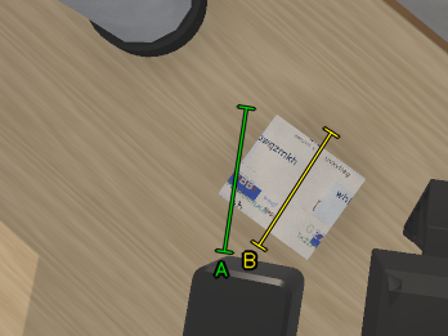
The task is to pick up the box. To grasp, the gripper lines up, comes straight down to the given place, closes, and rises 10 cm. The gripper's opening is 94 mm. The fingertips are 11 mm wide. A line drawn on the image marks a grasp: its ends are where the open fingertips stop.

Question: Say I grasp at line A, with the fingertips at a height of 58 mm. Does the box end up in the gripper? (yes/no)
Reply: no
